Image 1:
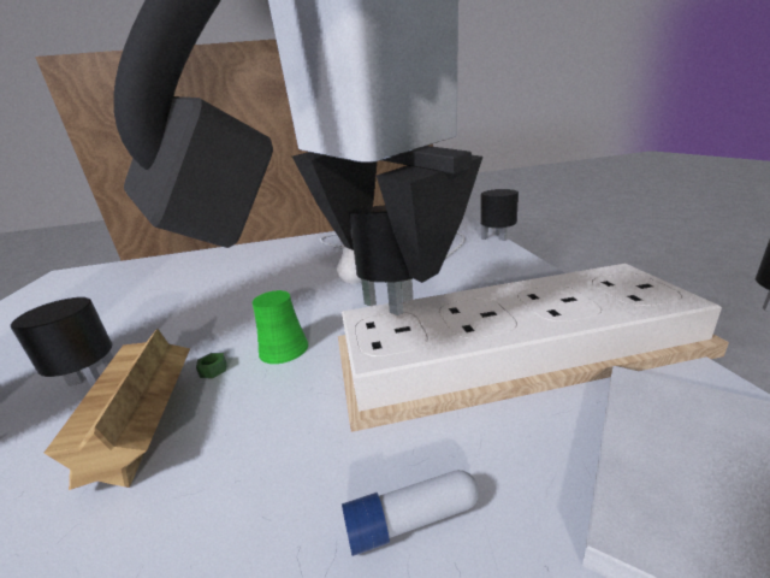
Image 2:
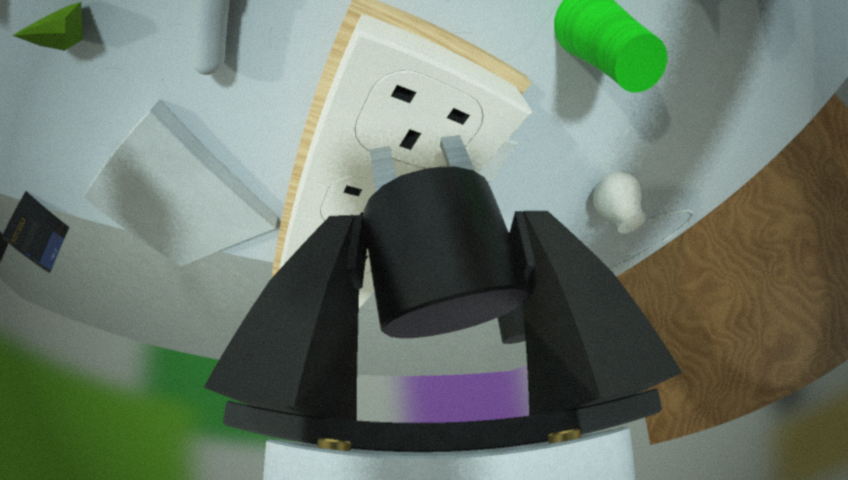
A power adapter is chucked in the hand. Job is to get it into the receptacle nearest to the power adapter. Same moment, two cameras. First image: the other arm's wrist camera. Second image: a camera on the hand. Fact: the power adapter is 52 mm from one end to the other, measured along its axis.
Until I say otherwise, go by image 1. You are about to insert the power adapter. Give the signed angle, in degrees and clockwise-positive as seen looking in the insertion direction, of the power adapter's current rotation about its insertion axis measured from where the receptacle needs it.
-30°

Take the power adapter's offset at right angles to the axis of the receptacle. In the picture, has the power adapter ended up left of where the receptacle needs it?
No

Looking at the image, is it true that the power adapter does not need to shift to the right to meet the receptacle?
Yes

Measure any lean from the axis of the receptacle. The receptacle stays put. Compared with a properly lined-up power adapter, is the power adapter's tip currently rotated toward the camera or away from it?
The tip is rotated 8° toward the camera.
